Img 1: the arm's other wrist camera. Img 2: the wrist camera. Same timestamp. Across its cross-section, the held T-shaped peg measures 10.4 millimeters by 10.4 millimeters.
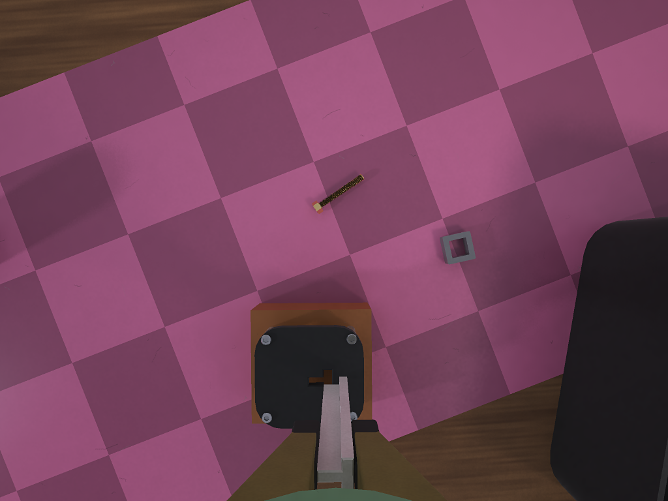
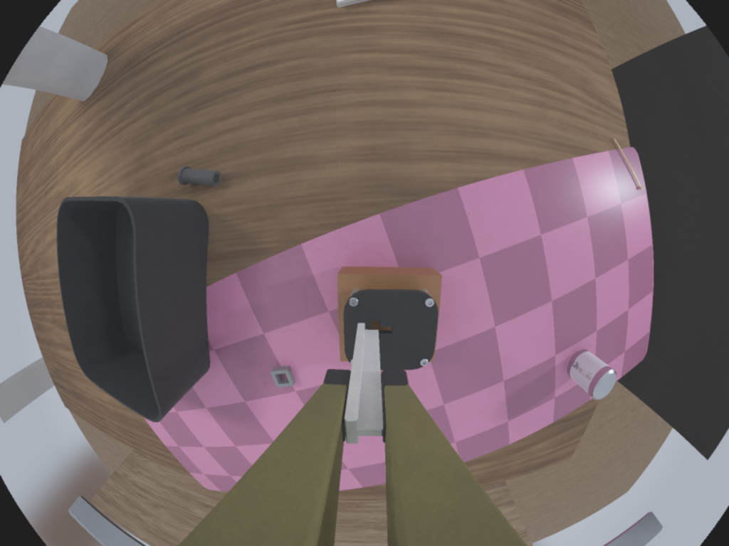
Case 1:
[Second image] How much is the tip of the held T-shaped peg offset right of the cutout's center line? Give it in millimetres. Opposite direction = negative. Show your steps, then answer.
Tip at (368, 332), cutout at (381, 330)
Gap along the axis ≈ 5.1 mm
Pushed straight in, it lands at (368, 328)
Its miss has a component of 13.1 px left
Scale that way ≈ 1.87 px/mm
Offset = 13.1 / 1.87 = 7.0 mm
Answer: -7.0
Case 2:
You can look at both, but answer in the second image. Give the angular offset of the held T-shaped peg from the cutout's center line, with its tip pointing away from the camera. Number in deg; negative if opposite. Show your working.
If it were straight, the held T-shaped peg would be seen about 24° from end-on
It's seen about 24° from end-on
Its rear end leans 24 - 24 = 0°
Answer: 0
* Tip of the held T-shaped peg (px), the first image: (335, 387)
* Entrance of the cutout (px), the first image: (320, 381)
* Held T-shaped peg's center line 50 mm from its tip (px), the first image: (335, 440)
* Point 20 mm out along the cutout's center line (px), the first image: (318, 397)
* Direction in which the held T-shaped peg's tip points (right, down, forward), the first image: [0.00, -0.02, 1.00]
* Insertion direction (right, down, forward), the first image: [0.00, -0.01, 1.00]
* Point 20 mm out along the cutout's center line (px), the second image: (382, 347)
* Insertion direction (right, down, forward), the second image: [0.00, -0.23, 0.97]
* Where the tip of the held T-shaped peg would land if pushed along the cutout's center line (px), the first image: (335, 384)
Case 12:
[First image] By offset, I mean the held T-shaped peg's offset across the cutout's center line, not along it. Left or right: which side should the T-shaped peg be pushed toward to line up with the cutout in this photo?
left
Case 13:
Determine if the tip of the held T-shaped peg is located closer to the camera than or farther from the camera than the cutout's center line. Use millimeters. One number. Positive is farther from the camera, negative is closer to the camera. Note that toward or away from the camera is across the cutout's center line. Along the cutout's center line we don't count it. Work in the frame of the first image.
0.8
